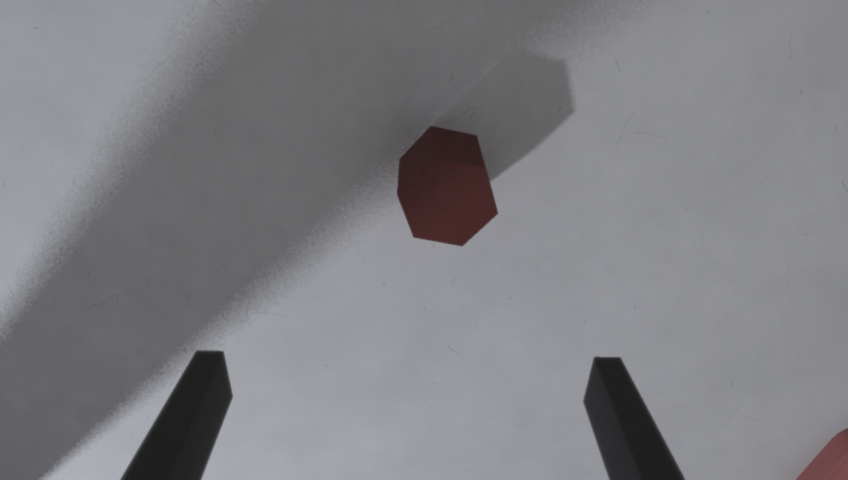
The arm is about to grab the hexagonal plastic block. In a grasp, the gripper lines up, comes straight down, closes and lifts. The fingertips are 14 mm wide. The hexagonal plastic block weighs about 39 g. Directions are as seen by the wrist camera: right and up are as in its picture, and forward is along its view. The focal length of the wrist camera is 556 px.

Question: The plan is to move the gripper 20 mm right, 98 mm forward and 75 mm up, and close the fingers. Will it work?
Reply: No.

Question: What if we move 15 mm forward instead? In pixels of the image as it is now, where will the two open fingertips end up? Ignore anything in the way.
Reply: (249, 360) and (570, 365)

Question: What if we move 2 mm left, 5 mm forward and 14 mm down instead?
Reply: (226, 428) and (572, 433)

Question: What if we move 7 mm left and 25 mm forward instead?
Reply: (234, 352) and (534, 357)

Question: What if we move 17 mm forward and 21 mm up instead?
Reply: (252, 277) and (568, 283)

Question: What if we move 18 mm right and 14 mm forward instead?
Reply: (319, 361) and (641, 366)

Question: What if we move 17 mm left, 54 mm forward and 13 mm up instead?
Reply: (233, 292) and (486, 297)

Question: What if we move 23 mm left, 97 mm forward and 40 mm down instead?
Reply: (255, 416) and (459, 419)

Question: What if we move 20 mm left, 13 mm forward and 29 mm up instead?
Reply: (164, 244) and (492, 250)
